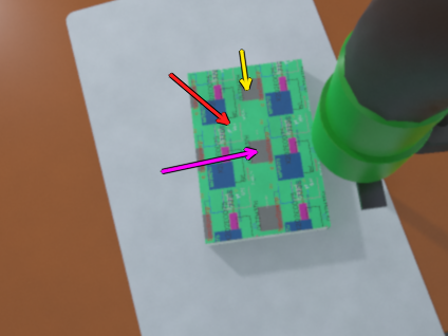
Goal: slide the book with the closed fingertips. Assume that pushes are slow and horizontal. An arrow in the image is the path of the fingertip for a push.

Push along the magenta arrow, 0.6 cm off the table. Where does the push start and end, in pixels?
From [162, 171] to [255, 151]

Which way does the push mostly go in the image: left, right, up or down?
right

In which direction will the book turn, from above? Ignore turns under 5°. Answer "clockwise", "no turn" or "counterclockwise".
no turn
